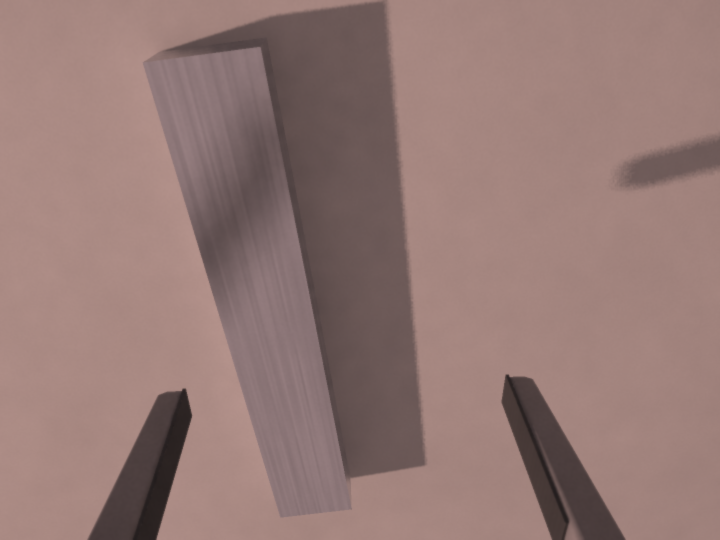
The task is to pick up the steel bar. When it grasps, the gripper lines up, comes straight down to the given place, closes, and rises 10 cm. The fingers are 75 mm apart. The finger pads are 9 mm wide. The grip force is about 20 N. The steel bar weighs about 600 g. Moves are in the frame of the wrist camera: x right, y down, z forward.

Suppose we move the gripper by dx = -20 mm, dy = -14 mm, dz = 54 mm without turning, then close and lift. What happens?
It's held firmly, and lifts cleanly.

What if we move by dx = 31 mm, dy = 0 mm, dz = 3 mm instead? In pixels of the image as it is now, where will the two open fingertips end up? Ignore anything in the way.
(319, 399) and (624, 385)

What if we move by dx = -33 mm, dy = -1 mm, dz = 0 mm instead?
(50, 397) and (366, 383)

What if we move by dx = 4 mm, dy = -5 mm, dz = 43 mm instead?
(245, 354) and (482, 344)

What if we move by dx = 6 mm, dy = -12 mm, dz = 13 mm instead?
(227, 343) and (512, 331)

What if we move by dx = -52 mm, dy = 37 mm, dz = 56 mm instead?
(84, 471) and (307, 461)
